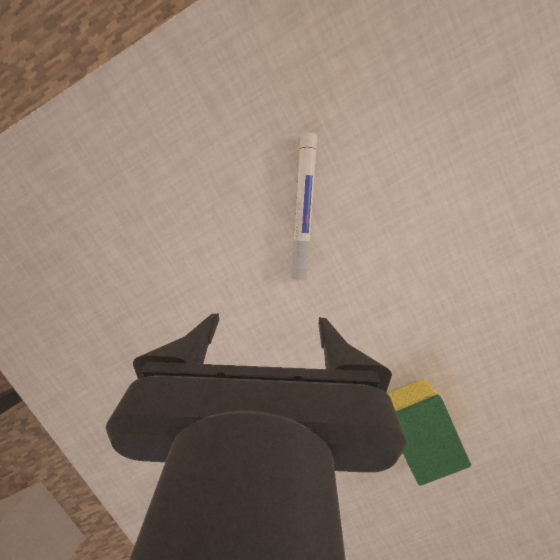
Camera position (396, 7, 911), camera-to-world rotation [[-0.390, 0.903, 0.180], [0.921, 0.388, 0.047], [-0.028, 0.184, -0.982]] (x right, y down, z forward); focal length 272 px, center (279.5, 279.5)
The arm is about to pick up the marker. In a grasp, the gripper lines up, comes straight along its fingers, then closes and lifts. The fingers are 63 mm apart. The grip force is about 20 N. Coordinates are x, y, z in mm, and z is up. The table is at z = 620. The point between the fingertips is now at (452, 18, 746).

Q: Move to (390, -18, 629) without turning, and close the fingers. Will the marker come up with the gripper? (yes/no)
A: no

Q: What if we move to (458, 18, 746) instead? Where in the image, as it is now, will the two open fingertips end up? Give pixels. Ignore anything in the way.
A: (216, 324) and (314, 328)

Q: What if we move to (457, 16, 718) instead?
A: (223, 309) and (308, 312)

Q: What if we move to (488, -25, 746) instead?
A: (139, 340) and (235, 344)

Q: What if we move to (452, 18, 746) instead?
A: (219, 316) and (318, 320)

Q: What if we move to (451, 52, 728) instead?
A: (271, 325) and (361, 328)

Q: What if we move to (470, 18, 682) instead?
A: (230, 311) and (301, 313)

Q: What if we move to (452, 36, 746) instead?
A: (246, 327) and (345, 331)

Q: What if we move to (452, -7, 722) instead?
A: (195, 292) and (283, 295)
